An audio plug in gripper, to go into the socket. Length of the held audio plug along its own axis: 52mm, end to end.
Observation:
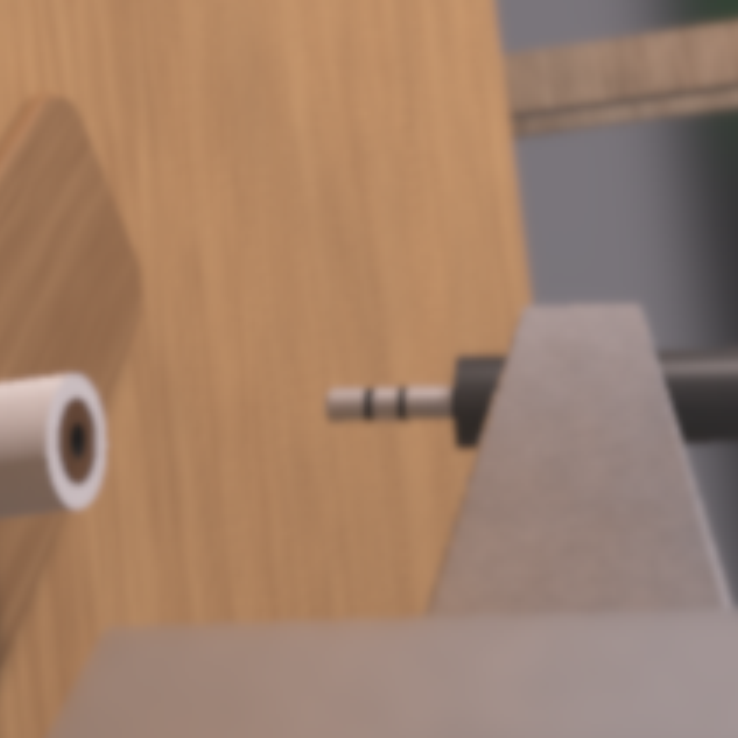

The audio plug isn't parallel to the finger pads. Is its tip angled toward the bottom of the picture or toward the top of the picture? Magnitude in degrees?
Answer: 0°

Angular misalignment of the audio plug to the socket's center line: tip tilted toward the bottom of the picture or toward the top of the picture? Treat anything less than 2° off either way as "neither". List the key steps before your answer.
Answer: Tip at (326, 405)
30 mm back along its center line: (607, 398)
If it were straight, that would be at (604, 369)
The difference has a component of 29.6 px toward the bottom of the picture
At about 9.61 px/mm, that's 29.6 / 9.61 = 3.1 mm
Its tail end leans asin(3.1 / 30) = 6° that way, so its tip points toward the top of the picture
So: Up

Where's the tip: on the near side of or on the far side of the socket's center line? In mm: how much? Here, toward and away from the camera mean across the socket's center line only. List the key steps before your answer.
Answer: Tip at (326, 405), socket at (77, 440)
Gap along the axis ≈ 26.8 mm
Pushed straight in, it lands at (81, 438)
Its miss has a component of 4.1 px to the far side
Scale that way ≈ 4.19 px/mm
Offset = 4.1 / 4.19 = 1.0 mm
So: 1.0 mm to the far side

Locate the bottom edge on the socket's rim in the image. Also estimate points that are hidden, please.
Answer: (78, 459)

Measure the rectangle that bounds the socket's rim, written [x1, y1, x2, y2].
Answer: [69, 422, 85, 459]
